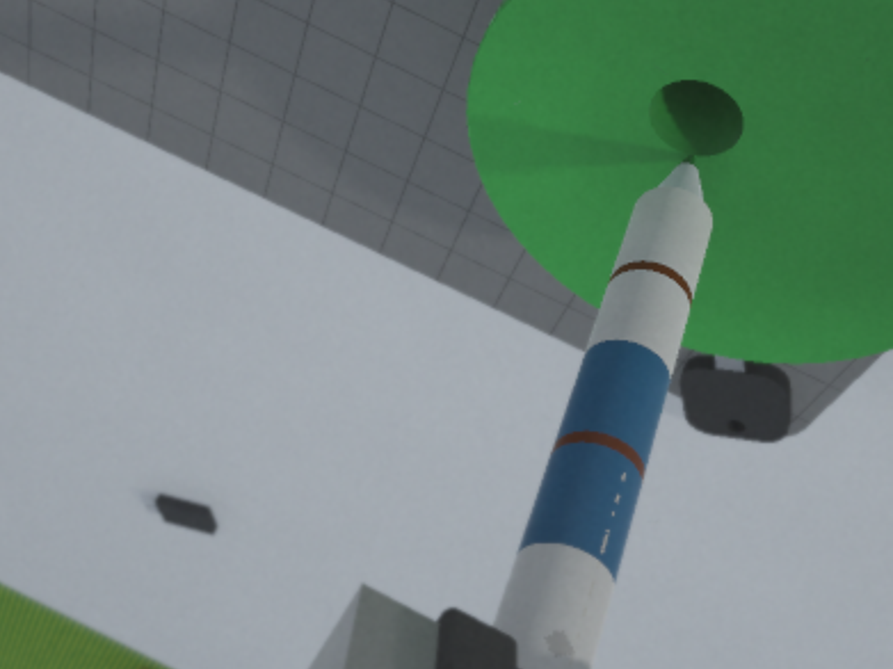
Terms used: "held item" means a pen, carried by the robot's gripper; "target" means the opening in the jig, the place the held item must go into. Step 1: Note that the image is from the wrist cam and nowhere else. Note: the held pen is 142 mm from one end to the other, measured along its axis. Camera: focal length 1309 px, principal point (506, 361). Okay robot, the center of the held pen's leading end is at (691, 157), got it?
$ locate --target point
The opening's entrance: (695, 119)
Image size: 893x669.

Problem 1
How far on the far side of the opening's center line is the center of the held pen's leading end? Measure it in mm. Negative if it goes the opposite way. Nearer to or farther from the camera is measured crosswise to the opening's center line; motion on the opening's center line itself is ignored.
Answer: 7.0

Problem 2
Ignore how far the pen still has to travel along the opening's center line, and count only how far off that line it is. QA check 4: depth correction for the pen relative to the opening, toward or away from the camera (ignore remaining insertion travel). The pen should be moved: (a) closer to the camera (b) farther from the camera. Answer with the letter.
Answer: a

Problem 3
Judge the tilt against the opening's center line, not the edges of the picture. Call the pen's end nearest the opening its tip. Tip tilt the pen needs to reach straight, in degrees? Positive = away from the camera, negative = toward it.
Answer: -5.2°

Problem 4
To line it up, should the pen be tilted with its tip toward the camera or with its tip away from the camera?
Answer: Tilt it 5.2° with its tip toward the camera.

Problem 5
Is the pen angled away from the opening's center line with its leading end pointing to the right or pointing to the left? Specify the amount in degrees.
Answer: Left, 1.5 deg
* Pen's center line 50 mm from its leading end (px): (613, 411)
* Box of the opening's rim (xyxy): [648, 79, 743, 156]
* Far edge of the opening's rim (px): (683, 152)
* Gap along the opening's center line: 0.2 mm
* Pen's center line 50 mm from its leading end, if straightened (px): (595, 429)
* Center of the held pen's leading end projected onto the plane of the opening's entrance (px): (691, 156)
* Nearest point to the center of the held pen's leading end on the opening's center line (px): (695, 119)
